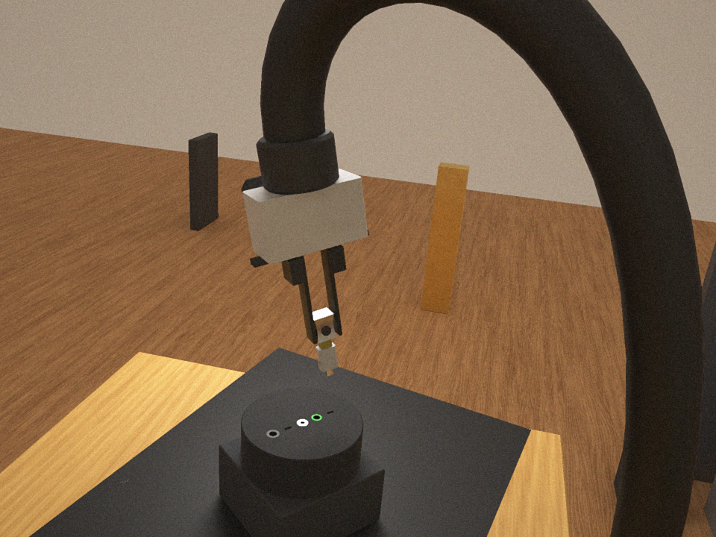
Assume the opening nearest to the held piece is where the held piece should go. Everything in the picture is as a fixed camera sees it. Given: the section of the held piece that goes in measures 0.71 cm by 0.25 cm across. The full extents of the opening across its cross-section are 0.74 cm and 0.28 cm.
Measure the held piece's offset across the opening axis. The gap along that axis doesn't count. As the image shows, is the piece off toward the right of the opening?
No

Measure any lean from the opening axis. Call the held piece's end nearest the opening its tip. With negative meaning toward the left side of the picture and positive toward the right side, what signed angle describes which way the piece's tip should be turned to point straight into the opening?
-11°

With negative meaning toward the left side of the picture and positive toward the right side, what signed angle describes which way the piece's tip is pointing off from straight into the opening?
+11°

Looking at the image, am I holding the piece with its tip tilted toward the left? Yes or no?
No
